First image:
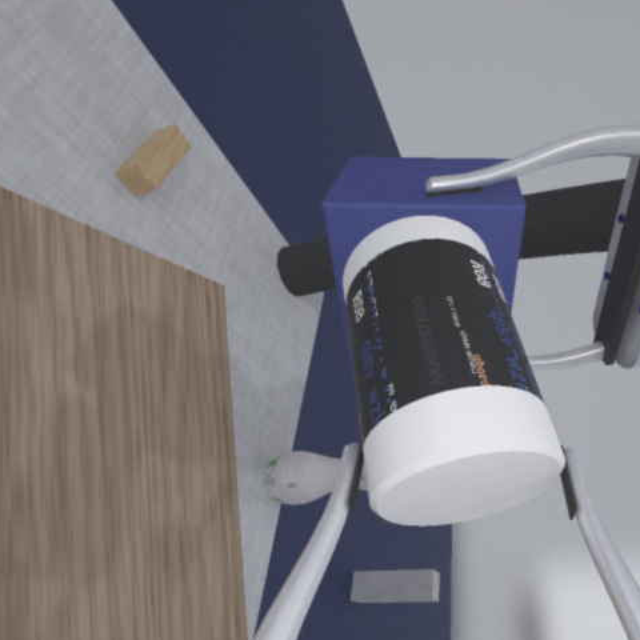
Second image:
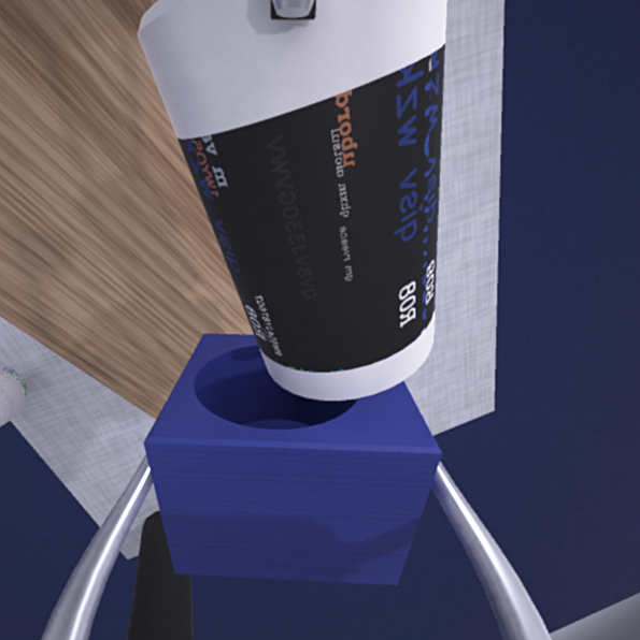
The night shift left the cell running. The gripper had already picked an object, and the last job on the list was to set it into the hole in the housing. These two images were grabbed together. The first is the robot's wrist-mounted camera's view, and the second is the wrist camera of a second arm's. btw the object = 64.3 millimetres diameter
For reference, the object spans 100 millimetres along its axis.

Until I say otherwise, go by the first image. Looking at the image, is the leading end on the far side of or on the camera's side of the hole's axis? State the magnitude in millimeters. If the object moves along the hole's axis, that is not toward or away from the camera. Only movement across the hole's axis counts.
Camera's side, 25.5 mm
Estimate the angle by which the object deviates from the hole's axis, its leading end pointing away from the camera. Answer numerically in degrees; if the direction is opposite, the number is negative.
-14.4
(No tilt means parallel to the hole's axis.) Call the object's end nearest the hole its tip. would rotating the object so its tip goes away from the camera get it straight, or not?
yes
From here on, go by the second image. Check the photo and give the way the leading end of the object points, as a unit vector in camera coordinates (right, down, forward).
[0.27, 0.69, 0.67]
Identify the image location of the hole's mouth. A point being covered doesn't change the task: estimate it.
[277, 378]
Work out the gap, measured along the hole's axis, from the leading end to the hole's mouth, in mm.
14.1 mm
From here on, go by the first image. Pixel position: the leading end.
[417, 279]
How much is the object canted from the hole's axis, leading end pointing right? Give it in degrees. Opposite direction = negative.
-14.4
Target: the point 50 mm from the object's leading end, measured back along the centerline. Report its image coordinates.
[439, 370]
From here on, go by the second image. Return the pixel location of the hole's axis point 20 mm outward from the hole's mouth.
[277, 332]
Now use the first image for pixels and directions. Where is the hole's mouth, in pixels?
[430, 314]
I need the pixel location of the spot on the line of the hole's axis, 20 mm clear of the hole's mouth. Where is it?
[428, 337]
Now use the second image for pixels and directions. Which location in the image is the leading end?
[344, 343]
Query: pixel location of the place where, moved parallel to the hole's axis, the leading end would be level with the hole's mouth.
[340, 374]
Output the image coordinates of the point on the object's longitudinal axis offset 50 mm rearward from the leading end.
[321, 215]
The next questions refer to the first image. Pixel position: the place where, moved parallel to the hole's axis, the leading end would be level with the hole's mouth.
[419, 264]
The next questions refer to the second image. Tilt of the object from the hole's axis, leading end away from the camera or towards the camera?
Away
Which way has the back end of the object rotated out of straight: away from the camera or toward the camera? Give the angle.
Toward the camera, 14.3°
